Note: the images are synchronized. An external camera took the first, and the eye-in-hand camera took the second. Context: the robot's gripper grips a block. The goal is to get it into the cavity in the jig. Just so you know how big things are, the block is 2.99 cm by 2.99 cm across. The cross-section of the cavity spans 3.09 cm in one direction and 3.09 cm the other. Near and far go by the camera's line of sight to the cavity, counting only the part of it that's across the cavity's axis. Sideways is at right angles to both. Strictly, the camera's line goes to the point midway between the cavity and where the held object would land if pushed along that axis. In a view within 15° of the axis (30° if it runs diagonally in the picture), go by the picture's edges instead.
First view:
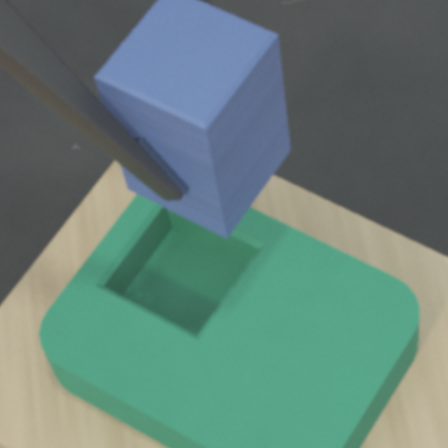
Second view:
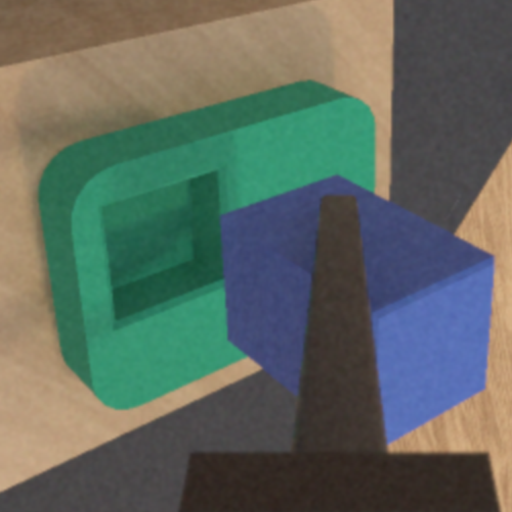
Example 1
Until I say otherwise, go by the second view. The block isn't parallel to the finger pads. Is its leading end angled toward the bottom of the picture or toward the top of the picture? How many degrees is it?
0 degrees

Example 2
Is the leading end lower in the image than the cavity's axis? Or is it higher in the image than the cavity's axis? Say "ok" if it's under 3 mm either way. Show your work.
Leading end at (280, 254), cavity at (170, 247)
Gap along the axis ≈ 35.7 mm
Pushed straight in, it lands at (192, 197)
Its miss has a component of 53.9 px toward the top of the picture
Scale that way ≈ 4.2 px/mm
Offset = 53.9 / 4.2 = 12.8 mm
So: Higher
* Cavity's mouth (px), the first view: (180, 264)
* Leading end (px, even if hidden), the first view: (209, 171)
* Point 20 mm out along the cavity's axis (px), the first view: (170, 226)
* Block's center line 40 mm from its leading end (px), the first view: (190, 73)
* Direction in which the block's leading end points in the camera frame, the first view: [0.06, 0.50, 0.86]
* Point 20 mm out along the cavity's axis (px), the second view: (215, 281)
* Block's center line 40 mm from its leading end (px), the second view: (408, 338)
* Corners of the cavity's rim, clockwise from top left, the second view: (104, 208), (221, 171), (227, 280), (118, 324)
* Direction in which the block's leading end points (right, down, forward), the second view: [-0.63, -0.33, 0.71]
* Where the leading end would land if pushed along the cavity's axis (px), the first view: (224, 244)

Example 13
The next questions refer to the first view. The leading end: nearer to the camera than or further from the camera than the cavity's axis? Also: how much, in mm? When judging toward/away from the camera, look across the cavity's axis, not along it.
Further, 3.1 mm

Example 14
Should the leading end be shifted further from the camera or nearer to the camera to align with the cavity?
Nearer
